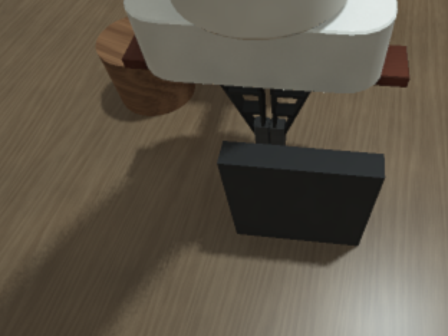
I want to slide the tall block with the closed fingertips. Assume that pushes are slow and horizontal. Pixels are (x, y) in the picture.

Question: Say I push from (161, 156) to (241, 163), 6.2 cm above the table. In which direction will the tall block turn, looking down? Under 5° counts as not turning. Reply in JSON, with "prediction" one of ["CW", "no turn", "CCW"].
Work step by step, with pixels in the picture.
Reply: In the picture, it goes mostly right.
The center of mass is at (299, 200). Projected to the push's height, it's at (300, 167).
The push's line passes through the center of mass.
Pushing right, through the center of mass, slides it with almost no turn.
Answer: {"prediction": "no turn"}
